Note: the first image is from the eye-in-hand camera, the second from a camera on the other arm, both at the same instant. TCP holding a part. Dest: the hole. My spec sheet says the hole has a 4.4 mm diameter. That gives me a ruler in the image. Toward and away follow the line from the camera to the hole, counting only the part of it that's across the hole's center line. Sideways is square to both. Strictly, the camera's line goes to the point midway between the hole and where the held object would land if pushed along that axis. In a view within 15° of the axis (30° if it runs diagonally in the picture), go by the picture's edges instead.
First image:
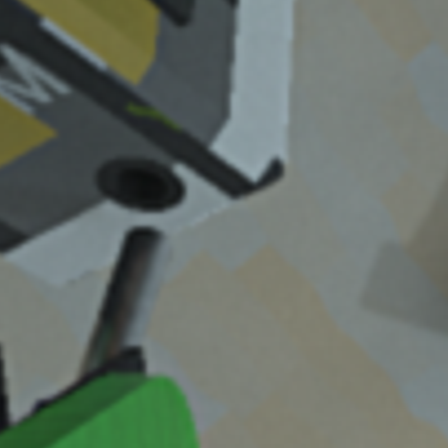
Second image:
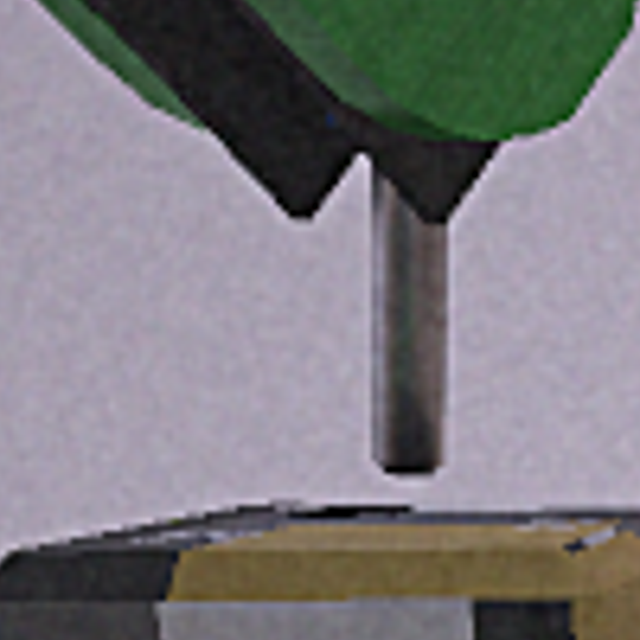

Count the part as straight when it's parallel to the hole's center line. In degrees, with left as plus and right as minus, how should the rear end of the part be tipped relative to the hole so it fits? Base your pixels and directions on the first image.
-10°

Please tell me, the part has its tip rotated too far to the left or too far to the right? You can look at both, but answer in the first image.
Too far to the right.

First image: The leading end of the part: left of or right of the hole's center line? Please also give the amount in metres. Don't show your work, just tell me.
right, 0.0012 m

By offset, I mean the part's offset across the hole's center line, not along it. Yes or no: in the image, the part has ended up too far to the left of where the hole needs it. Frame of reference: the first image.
No

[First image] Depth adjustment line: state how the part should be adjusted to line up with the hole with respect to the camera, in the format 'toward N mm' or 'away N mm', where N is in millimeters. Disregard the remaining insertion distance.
toward 4.0 mm

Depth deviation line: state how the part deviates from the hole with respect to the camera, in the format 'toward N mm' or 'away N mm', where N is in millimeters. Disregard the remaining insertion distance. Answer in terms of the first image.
away 4.0 mm

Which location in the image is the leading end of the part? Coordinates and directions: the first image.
(151, 235)

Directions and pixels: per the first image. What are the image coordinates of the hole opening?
(141, 185)

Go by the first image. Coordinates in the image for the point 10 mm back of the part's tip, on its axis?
(117, 337)

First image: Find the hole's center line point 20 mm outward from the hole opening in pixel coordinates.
(117, 402)

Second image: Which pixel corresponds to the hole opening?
(346, 511)

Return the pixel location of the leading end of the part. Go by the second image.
(408, 472)

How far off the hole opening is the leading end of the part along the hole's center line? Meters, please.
0.0019 m

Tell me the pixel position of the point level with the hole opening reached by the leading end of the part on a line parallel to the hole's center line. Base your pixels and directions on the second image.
(412, 506)

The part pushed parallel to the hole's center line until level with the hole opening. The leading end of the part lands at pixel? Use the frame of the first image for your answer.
(153, 217)

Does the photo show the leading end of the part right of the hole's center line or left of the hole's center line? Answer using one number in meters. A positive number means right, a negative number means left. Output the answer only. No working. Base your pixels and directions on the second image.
0.0035

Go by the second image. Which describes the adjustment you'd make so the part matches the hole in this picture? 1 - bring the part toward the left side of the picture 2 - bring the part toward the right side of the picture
1

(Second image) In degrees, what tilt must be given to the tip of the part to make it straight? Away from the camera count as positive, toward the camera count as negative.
-9°

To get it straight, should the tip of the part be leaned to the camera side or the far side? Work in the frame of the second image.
Lean it 9° to the camera side.
